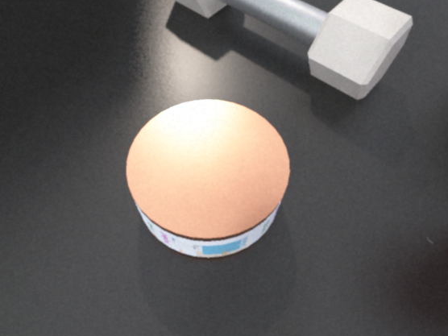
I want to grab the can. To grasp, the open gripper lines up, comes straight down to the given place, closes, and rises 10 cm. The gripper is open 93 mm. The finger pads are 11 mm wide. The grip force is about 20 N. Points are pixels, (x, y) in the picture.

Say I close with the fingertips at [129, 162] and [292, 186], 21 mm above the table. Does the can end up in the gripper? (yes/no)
yes
